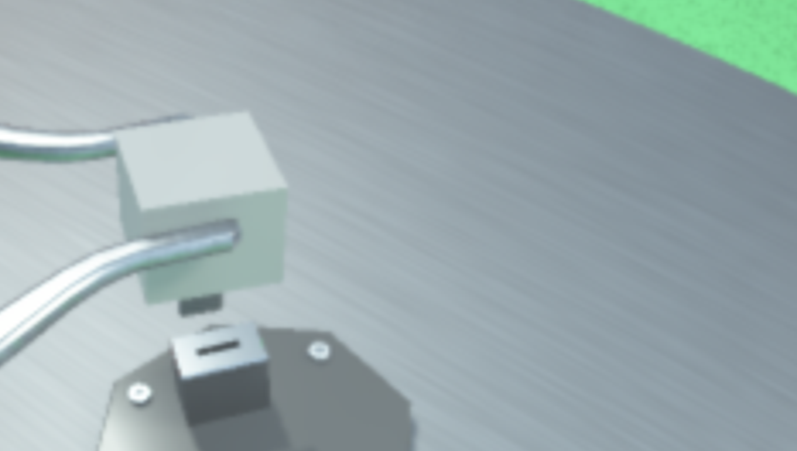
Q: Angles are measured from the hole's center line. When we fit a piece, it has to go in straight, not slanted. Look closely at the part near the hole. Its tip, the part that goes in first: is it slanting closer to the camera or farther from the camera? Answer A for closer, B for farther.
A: A
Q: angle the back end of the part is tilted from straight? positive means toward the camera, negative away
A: -4°
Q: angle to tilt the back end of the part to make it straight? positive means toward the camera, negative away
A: +4°
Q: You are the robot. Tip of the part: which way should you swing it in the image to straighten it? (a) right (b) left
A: a
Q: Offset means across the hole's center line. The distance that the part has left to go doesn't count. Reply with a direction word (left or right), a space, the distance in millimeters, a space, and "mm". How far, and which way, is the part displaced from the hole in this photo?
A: left 3 mm
